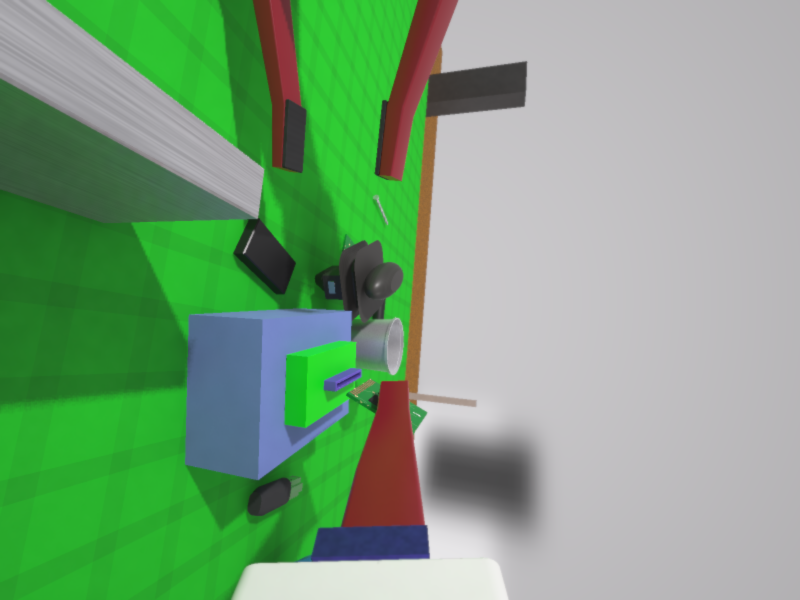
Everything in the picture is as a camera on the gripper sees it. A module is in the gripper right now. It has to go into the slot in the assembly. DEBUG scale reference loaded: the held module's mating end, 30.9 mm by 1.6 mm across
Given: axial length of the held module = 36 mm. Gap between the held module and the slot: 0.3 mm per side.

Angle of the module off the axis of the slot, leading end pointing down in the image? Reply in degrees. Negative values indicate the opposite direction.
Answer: -23

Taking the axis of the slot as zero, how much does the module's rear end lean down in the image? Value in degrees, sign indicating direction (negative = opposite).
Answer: +23

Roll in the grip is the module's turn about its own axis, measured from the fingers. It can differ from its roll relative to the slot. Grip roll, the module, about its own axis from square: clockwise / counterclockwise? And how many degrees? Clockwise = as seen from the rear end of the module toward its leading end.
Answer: Clockwise, 16°

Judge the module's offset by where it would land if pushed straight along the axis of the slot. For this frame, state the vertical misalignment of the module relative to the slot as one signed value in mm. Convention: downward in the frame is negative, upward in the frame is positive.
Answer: -3.0 mm

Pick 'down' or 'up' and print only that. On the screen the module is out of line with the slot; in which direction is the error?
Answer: down

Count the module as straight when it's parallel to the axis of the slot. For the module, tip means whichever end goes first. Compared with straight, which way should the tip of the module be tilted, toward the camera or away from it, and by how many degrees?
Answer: Away from the camera, 7°

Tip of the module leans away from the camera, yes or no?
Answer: No

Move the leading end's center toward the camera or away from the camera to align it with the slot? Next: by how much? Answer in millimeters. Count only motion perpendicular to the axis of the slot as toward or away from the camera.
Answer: Away, 12.3 mm

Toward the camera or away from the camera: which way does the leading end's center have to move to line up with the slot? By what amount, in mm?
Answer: Away, 12.3 mm

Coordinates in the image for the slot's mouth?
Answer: [350, 379]

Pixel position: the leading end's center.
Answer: [359, 386]

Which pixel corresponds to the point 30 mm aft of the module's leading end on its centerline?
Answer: [409, 416]

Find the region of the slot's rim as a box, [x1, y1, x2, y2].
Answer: [337, 371, 361, 388]

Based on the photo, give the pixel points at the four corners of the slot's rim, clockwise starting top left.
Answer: [337, 384], [361, 371], [360, 375], [337, 388]

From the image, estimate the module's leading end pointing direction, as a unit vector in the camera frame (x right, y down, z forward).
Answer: [-0.86, -0.44, 0.25]

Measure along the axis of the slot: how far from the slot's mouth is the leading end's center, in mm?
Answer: 10.7 mm

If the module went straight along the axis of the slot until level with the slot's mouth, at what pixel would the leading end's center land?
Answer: [340, 384]

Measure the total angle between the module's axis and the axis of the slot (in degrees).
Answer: 24°
